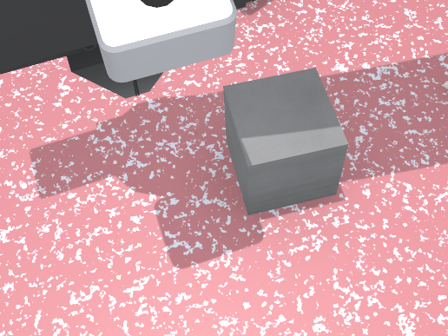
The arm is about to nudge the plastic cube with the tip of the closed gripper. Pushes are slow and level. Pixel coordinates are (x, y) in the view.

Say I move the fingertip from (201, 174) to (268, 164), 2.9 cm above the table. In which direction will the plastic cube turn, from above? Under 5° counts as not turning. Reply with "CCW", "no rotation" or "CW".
CCW
